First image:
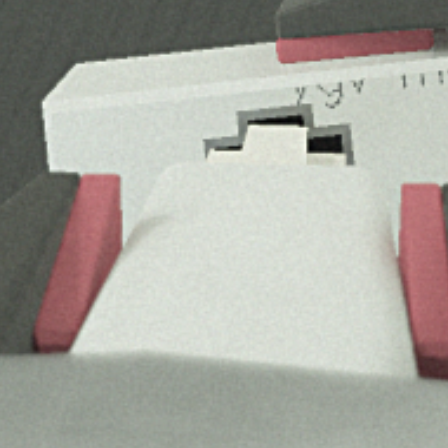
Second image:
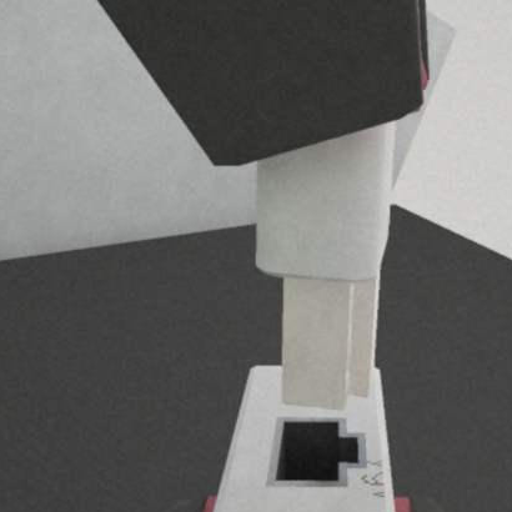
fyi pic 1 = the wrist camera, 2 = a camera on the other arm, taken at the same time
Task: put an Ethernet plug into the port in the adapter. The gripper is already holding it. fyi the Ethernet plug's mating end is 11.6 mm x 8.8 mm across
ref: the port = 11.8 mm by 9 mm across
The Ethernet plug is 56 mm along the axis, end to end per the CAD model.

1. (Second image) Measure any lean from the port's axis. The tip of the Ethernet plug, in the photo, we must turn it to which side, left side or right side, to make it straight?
right
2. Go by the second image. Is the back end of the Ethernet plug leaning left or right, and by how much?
Right, 2°
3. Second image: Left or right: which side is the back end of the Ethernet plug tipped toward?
Right
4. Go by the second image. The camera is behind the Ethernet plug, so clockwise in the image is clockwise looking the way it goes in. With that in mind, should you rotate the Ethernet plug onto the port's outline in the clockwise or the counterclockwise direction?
Rotate it in the counterclockwise direction.
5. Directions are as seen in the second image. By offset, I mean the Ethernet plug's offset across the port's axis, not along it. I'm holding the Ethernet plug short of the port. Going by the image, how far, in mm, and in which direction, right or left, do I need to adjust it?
1.4 mm, left
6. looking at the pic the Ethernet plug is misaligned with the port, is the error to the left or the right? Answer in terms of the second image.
to the right
